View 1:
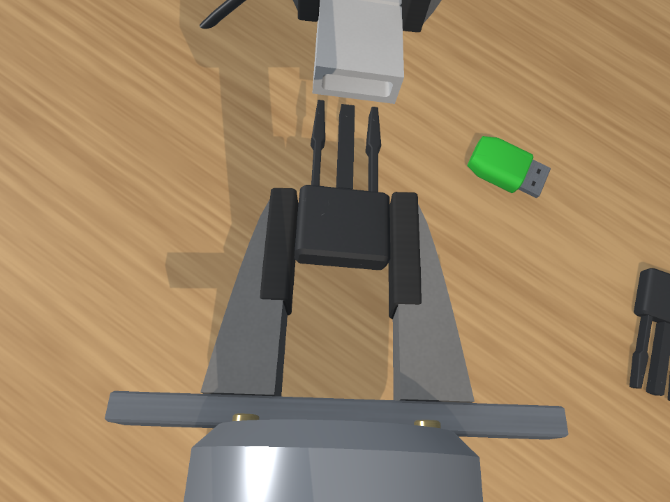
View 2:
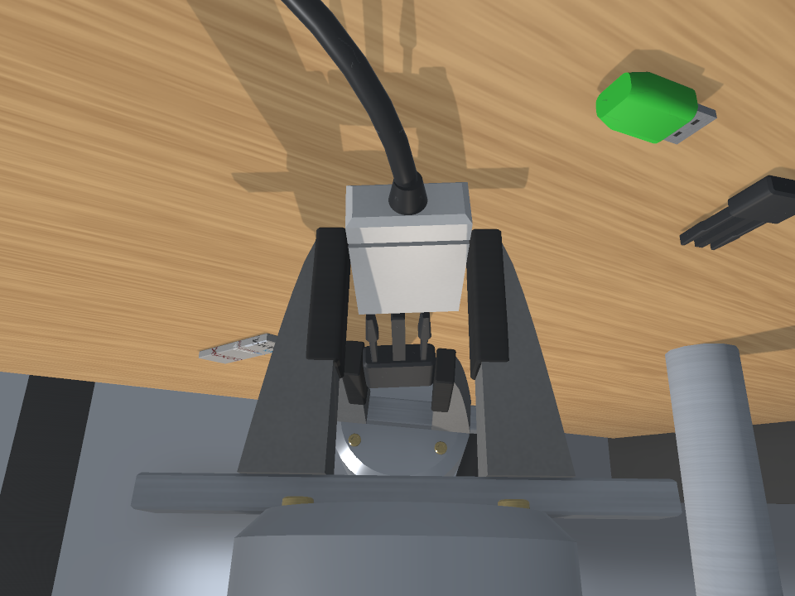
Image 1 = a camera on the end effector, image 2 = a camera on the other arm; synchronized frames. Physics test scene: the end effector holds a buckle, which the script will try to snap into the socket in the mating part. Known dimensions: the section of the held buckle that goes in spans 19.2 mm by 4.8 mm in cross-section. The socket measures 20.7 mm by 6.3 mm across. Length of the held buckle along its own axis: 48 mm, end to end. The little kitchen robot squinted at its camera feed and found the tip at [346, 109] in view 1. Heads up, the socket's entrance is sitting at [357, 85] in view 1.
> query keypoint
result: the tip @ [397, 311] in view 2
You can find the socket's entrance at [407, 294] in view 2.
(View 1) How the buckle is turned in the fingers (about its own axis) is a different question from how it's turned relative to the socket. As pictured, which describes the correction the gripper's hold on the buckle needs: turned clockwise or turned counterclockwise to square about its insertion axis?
It needs to be turned counterclockwise.
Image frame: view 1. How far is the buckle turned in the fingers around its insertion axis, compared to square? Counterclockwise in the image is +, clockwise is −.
-8°
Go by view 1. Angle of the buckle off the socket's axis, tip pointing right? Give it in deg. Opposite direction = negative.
0
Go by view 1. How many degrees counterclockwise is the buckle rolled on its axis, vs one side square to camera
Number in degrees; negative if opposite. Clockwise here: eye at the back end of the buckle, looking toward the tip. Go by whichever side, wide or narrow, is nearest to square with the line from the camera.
-8
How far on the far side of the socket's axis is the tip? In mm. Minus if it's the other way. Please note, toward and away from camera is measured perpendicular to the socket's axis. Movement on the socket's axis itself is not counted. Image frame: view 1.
-0.4
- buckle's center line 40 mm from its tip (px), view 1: [342, 233]
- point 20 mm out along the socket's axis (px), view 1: [355, 140]
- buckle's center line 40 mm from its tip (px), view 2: [399, 368]
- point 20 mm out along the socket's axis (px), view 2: [407, 328]
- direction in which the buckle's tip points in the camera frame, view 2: [0.00, -0.50, -0.86]
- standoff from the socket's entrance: 9.2 mm
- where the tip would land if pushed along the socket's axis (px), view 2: [397, 294]
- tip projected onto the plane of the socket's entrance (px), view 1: [347, 84]
